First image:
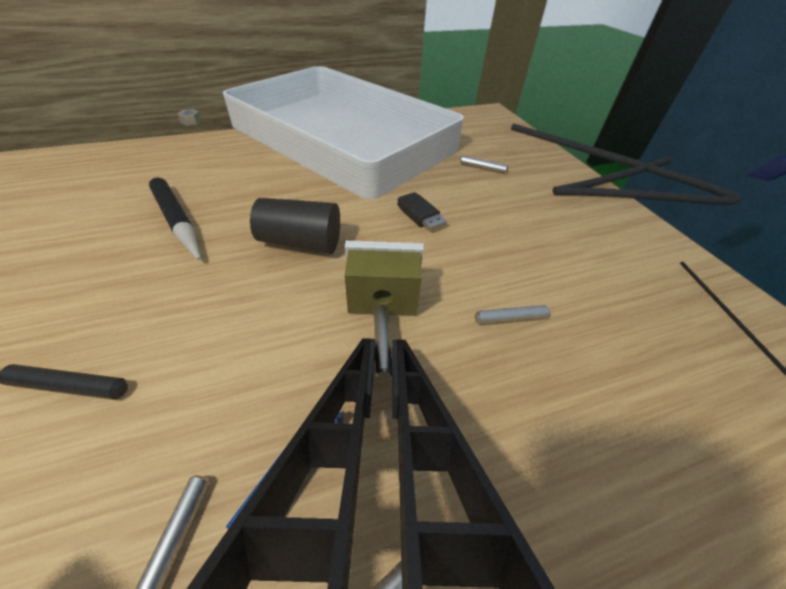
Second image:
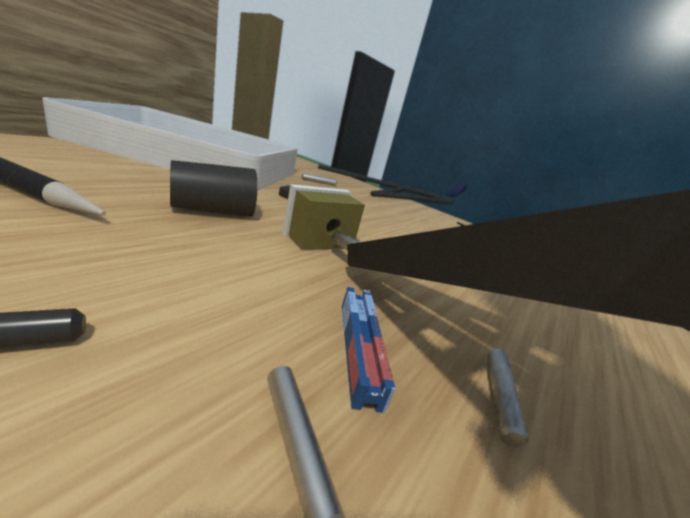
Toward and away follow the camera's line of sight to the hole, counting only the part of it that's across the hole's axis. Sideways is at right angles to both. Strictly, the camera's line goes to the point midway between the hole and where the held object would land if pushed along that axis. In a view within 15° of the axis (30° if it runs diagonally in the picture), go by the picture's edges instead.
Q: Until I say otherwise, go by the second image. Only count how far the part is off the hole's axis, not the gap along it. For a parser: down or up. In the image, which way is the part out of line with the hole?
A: down
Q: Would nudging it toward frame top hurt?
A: No
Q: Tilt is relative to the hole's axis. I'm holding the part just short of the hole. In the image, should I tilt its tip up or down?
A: Up
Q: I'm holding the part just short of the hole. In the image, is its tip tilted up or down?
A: Down
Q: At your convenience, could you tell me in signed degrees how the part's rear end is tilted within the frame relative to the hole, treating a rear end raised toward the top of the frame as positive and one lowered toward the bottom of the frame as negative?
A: +6°
